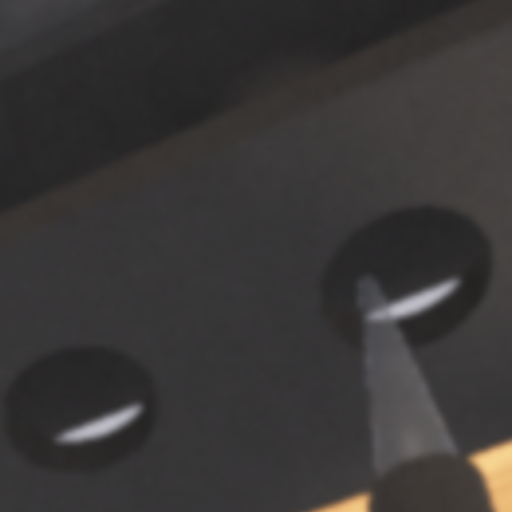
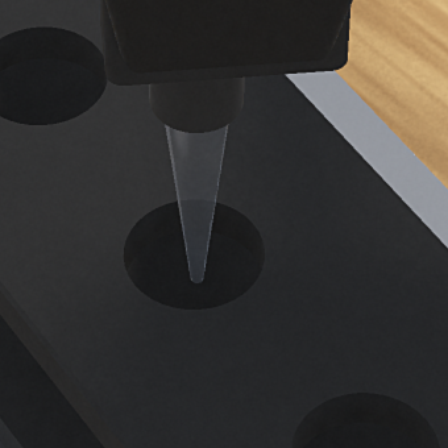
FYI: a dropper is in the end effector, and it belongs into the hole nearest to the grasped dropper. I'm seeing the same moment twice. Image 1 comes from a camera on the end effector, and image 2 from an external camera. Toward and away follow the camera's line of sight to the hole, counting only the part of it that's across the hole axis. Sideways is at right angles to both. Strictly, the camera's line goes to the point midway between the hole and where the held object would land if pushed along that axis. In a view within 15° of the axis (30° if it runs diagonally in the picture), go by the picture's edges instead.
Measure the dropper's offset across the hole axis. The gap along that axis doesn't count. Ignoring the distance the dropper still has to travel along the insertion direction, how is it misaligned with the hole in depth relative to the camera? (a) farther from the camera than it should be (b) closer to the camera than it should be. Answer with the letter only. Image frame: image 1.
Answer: b

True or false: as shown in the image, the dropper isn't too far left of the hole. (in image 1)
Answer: False
